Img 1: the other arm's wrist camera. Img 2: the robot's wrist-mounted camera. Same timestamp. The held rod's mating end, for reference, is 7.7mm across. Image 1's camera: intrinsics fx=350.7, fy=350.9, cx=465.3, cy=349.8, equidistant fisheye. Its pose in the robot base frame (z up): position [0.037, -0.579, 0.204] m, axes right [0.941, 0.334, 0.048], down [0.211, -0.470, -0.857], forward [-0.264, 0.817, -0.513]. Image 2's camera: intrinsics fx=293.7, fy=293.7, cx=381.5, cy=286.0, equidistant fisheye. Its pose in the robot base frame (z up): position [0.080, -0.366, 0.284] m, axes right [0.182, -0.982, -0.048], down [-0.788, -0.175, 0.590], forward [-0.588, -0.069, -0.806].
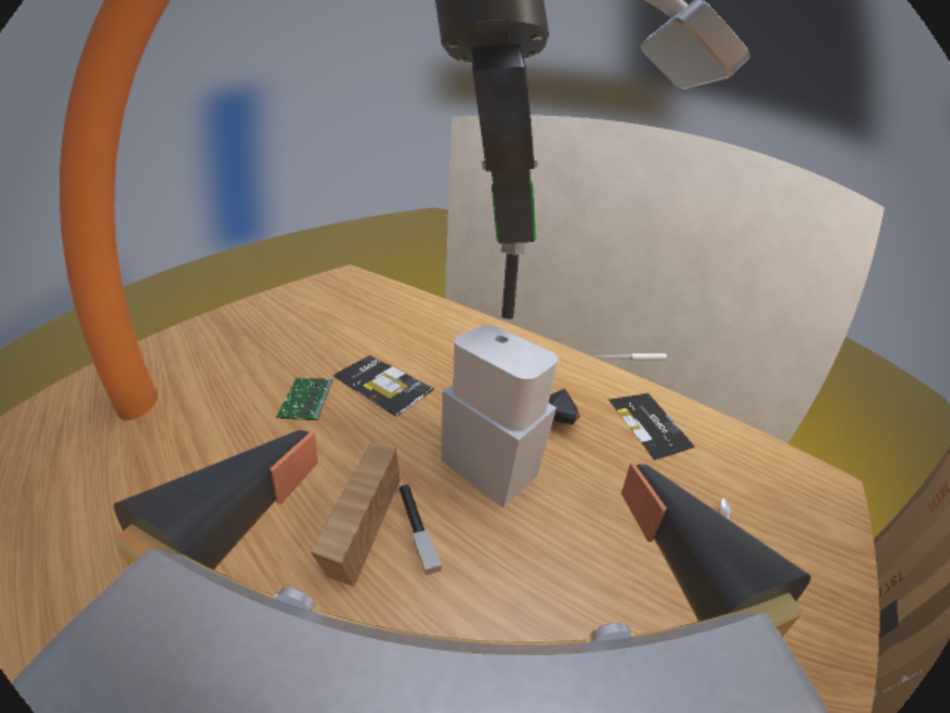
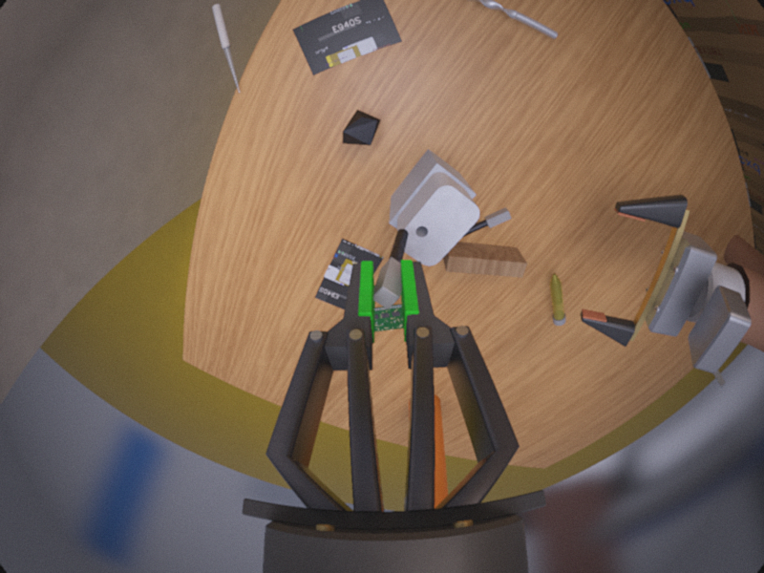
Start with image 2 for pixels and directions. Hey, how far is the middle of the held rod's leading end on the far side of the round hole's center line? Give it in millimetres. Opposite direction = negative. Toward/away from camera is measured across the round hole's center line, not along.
-4
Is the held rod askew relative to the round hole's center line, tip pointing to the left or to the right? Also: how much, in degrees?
8° right
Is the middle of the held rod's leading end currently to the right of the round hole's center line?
No
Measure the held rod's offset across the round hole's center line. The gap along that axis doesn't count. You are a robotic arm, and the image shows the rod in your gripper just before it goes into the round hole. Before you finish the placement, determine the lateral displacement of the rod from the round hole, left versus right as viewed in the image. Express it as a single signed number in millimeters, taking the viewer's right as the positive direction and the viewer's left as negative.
-13 mm
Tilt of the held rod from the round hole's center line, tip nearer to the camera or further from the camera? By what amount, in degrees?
0°
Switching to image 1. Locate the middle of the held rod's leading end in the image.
(507, 317)
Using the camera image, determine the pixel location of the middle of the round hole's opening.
(501, 339)
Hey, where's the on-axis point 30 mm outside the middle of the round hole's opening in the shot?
(506, 292)
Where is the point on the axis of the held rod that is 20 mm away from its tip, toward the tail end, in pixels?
(510, 285)
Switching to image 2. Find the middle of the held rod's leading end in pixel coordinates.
(402, 233)
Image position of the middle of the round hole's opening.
(421, 231)
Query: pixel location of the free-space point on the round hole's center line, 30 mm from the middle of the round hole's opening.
(425, 253)
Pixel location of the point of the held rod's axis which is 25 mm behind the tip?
(397, 253)
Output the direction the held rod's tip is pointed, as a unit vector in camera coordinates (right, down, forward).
[0.18, -0.60, 0.78]
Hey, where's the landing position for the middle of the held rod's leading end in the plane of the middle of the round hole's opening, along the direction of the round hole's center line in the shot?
(402, 228)
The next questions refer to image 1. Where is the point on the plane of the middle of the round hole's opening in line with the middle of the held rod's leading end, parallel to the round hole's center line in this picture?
(506, 329)
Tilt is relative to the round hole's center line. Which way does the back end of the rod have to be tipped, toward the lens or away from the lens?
Toward the lens
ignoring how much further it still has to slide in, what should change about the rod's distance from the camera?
make it closer
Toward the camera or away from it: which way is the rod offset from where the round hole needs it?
Away
